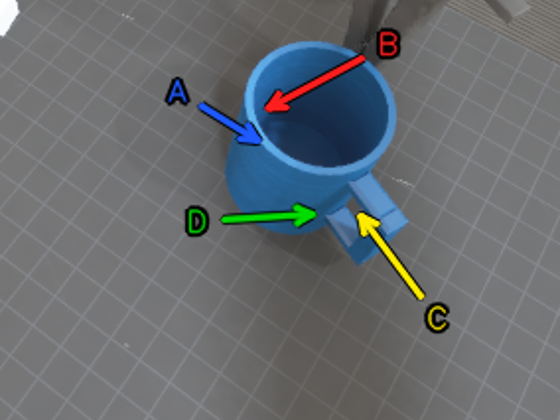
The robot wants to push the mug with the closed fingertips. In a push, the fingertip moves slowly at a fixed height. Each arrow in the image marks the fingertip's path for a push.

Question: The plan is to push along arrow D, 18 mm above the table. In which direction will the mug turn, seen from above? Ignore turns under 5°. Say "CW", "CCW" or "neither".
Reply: CCW
